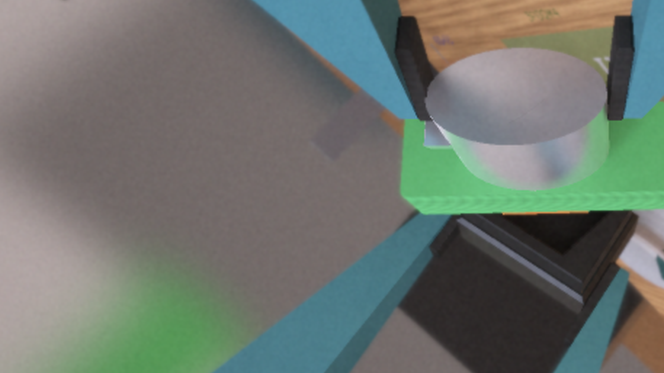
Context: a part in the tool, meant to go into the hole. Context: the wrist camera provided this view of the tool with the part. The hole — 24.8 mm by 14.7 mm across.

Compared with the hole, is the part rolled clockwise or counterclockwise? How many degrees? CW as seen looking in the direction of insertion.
counterclockwise, 33°
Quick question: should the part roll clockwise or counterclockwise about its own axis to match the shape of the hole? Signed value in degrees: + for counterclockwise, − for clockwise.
-33
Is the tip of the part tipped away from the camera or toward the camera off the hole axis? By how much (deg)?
away, 7°
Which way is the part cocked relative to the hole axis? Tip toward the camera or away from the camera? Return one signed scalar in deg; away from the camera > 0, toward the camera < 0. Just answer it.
+7
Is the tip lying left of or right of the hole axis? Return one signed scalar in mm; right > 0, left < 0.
-0.1
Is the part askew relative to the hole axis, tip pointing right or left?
right
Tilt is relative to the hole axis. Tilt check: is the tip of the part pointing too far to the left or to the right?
right
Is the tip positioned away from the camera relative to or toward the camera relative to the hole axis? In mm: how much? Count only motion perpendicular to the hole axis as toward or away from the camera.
toward, 0.5 mm
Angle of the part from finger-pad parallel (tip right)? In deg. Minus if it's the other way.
+4
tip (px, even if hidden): (545, 181)
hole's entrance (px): (547, 203)
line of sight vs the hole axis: 20°
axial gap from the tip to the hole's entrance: 14.8 mm
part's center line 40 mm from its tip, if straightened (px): (542, 85)
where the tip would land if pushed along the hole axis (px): (546, 205)
